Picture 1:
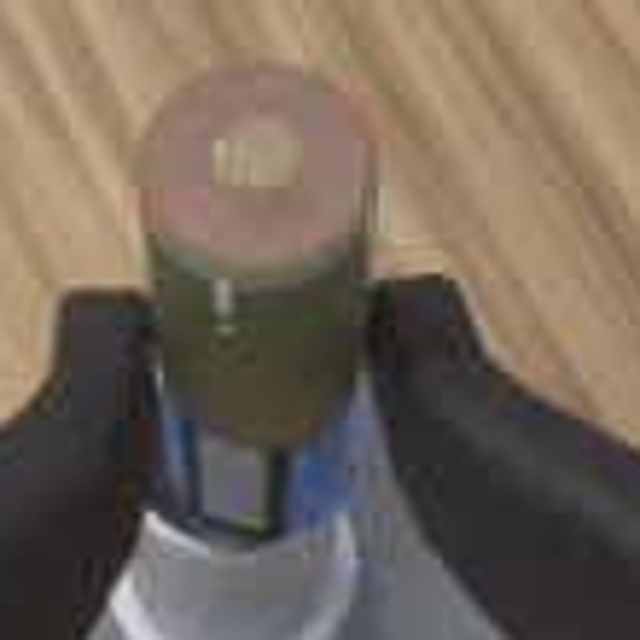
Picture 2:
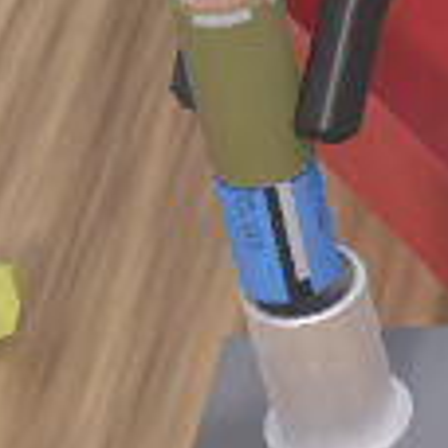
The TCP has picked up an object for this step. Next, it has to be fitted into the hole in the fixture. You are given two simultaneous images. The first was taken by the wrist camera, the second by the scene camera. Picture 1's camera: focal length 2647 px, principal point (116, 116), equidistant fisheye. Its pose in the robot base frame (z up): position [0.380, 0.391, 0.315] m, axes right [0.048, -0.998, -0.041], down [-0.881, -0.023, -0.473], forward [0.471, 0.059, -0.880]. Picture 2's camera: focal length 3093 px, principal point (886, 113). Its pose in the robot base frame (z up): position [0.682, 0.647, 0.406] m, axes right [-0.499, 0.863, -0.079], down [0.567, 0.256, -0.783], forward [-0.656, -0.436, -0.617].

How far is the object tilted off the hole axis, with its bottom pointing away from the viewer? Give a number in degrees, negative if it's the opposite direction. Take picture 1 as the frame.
+1
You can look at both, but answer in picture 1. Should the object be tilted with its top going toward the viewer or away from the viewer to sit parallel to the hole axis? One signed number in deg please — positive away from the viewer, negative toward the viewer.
+1
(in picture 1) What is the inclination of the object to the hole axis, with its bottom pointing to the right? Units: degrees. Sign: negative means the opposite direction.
+1
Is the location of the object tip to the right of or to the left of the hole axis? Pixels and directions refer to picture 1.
right
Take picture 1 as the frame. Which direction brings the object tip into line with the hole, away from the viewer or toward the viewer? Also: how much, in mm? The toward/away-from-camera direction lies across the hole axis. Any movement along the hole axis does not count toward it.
away, 0.4 mm
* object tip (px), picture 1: (262, 453)
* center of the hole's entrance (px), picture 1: (229, 451)
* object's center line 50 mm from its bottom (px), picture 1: (257, 164)
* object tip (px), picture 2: (289, 271)
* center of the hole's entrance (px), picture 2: (302, 280)
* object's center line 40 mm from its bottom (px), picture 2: (236, 43)
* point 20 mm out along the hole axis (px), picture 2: (273, 171)
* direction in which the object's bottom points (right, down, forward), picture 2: [0.06, 0.79, 0.61]
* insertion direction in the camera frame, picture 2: [0.08, 0.78, 0.62]
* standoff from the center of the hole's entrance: 0.6 mm
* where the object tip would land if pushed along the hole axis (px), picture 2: (290, 274)
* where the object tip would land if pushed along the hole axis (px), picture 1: (262, 456)
